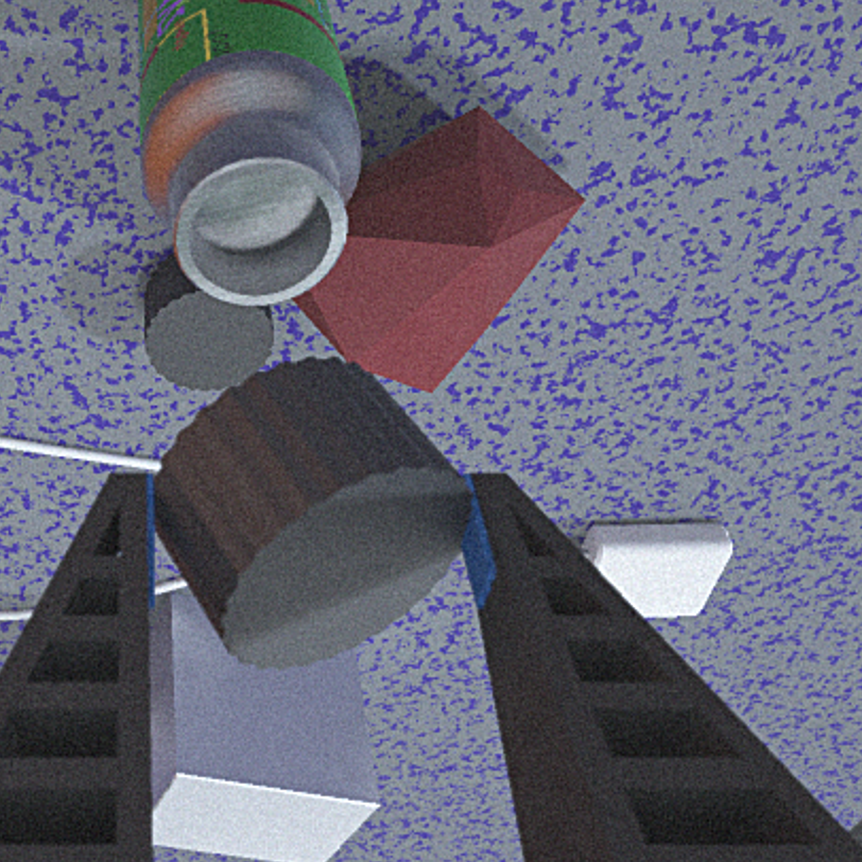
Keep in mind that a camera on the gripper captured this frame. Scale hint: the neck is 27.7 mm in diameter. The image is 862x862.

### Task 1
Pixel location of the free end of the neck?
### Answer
(259, 237)
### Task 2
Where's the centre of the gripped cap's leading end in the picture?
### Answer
(268, 463)
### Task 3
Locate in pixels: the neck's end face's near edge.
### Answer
(251, 164)
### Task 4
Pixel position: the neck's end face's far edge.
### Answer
(267, 304)
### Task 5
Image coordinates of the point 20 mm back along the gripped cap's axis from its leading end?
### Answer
(350, 575)
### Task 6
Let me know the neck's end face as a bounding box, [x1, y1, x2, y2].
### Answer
[177, 163, 344, 304]
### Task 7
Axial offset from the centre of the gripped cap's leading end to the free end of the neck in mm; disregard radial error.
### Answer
52 mm
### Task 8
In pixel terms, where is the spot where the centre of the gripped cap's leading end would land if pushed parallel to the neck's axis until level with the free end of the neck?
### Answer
(242, 230)
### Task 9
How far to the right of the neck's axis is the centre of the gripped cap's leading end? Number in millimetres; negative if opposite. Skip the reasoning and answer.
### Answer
-3
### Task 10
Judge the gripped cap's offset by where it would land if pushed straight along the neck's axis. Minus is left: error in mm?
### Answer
-3 mm
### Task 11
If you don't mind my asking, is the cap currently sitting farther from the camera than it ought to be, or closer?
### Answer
closer
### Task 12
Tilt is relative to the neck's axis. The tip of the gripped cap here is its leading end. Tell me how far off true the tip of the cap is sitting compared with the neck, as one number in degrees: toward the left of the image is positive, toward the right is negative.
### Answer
24°
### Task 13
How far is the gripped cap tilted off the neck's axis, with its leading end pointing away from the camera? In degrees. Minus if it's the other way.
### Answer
-5
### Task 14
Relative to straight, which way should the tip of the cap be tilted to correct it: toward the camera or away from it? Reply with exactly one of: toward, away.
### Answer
away
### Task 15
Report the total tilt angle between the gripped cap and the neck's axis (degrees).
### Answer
24°
